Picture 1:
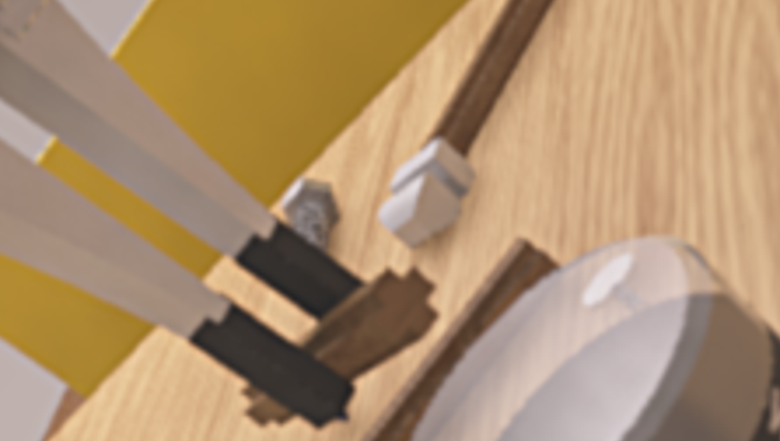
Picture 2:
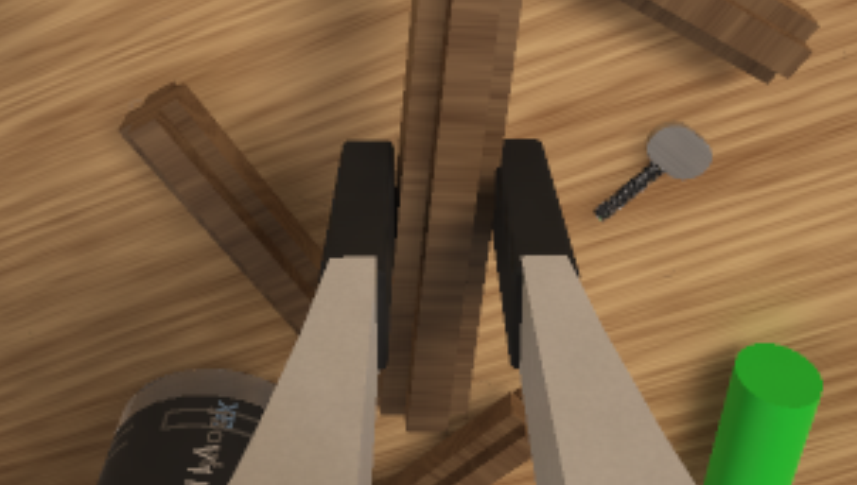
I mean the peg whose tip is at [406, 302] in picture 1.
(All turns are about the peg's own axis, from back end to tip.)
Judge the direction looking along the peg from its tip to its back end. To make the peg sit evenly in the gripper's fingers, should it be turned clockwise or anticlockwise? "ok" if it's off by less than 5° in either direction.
anticlockwise
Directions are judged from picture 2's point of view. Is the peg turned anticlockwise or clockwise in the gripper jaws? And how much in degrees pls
7° anticlockwise
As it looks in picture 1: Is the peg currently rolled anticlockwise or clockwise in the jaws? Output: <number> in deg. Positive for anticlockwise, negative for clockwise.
-7
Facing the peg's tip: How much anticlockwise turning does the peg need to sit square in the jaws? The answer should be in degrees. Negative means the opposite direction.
7
